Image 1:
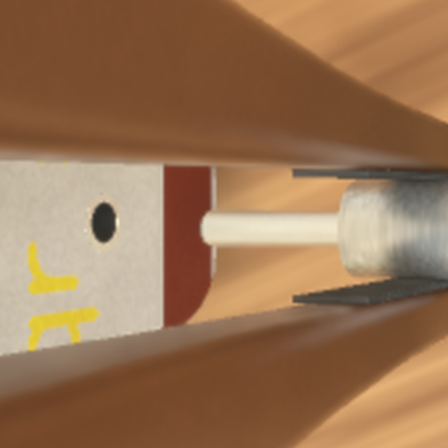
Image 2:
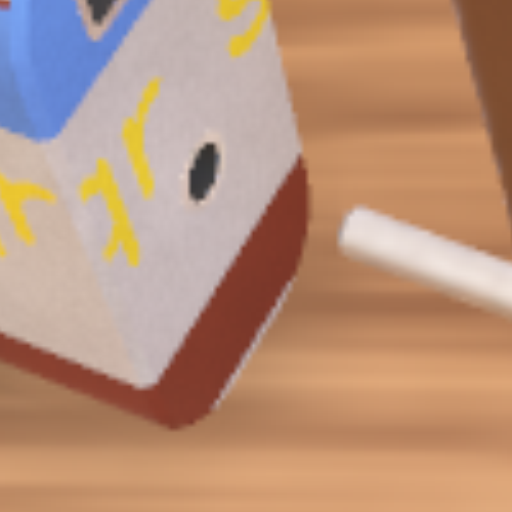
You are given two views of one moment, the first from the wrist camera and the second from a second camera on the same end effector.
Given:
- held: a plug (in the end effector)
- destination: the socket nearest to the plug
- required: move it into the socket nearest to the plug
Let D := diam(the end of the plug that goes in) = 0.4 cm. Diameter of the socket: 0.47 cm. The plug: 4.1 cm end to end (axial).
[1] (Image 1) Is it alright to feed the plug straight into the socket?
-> Yes. It's lined up and straight, so slide it straight in.
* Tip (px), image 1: x=207, y=227
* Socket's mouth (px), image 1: x=103, y=222
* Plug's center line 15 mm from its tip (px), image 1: x=332, y=228
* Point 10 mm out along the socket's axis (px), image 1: x=183, y=223
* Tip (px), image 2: x=346, y=228
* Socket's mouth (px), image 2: x=203, y=172
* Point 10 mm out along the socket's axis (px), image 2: x=314, y=213
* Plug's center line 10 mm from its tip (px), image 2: x=461, y=272
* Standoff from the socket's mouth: 13.1 mm
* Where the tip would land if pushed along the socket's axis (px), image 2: x=199, y=174
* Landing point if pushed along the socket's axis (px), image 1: x=102, y=226

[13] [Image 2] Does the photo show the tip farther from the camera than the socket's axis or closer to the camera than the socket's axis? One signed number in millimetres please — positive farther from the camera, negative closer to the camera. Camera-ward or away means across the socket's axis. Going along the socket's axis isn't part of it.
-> -0.5
